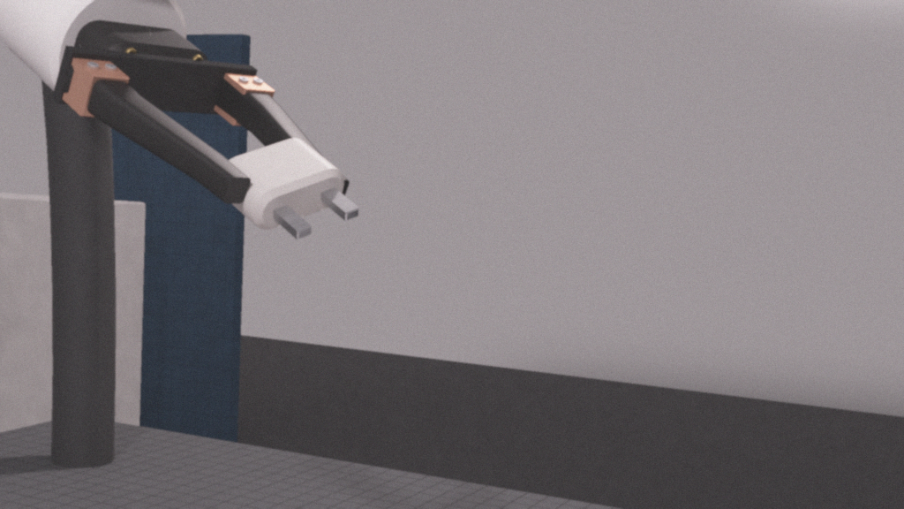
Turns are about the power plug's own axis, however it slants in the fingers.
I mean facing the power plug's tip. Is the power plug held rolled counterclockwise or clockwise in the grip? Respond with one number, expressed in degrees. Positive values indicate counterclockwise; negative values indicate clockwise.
21.1
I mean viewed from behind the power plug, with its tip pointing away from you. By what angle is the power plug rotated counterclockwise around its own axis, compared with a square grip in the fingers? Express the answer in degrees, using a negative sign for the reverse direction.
-21.1
